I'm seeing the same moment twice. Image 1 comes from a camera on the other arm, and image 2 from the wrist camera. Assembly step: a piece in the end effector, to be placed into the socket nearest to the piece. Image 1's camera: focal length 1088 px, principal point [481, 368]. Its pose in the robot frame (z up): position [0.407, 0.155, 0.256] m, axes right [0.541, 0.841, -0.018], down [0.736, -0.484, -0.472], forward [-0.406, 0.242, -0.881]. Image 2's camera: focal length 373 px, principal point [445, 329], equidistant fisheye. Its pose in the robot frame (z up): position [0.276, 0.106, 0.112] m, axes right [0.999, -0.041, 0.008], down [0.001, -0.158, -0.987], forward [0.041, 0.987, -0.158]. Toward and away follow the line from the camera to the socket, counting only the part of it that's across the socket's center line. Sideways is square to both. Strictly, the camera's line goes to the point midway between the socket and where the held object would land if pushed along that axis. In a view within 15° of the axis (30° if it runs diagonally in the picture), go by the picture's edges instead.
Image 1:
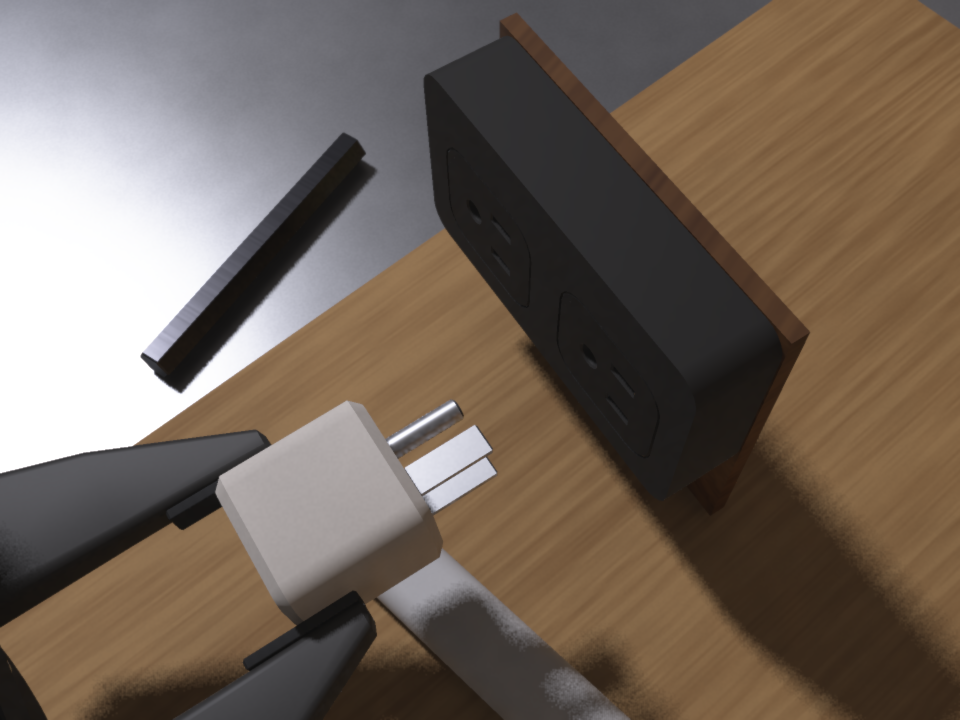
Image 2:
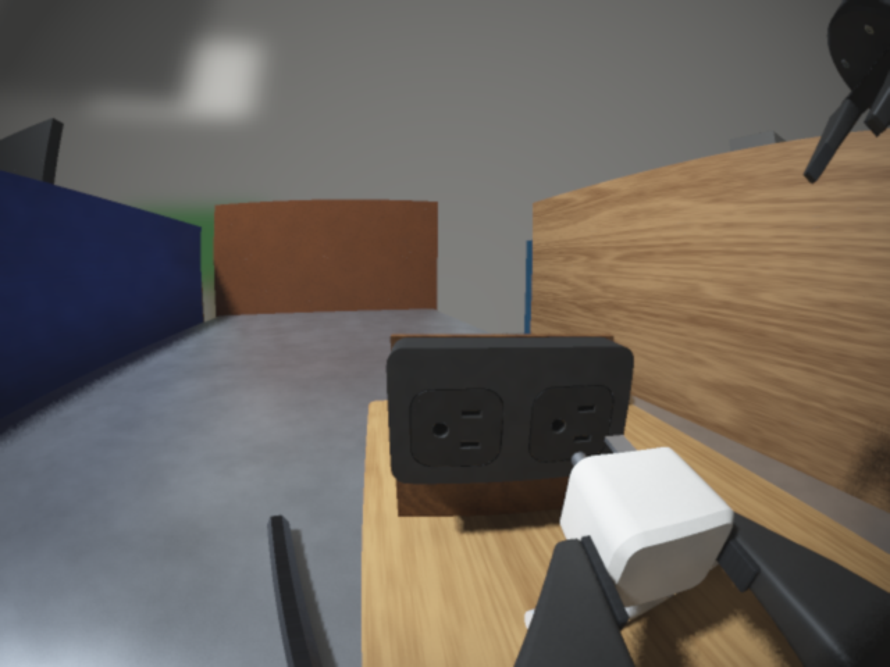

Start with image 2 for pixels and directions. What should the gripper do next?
Swing the piece's back end 4° to the right and 3° toward the viewer, pivoting on its leading end. Shift the piece 1.2 mm to the right and 4.1 mm away from the viewer. Then push it straight in.
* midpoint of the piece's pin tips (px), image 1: [474, 430]
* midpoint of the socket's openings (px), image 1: [604, 376]
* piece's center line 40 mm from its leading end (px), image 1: [300, 536]
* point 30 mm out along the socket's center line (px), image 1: [483, 449]
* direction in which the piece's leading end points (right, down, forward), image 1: [0.84, -0.51, 0.17]
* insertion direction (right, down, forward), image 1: [0.84, -0.48, 0.24]
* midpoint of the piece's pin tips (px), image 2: [595, 456]
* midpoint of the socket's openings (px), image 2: [572, 424]
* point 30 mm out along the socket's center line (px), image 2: [604, 461]
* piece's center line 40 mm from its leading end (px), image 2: [654, 543]
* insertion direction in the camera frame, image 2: [-0.04, -0.16, 0.99]
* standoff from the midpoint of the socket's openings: 29.7 mm
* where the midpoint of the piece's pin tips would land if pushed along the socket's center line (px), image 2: [564, 420]
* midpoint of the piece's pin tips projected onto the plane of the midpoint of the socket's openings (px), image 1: [595, 358]

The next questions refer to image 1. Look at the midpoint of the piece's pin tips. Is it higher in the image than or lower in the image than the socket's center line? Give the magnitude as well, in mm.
higher, 4.2 mm

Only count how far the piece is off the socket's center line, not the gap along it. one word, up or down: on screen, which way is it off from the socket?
up
